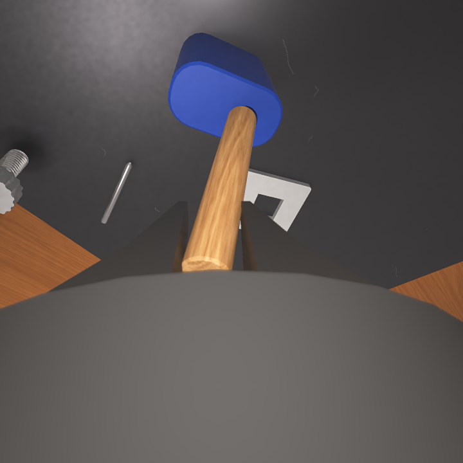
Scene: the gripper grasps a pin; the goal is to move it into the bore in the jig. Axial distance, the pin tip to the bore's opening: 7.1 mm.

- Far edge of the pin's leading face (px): x=244, y=131
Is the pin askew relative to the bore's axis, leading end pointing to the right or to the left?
Right
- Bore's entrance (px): x=243, y=119
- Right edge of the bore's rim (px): x=257, y=116
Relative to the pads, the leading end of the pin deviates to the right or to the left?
Right
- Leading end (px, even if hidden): x=241, y=119
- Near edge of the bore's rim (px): x=241, y=106
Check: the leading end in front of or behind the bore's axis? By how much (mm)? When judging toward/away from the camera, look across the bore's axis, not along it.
In front, 3.1 mm
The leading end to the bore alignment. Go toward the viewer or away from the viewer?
Away
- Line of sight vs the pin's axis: 25 degrees
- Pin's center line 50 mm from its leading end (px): x=223, y=196
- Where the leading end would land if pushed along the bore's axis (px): x=240, y=113
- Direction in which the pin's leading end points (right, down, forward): [0.13, -0.70, 0.71]
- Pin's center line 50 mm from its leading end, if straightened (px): x=254, y=191
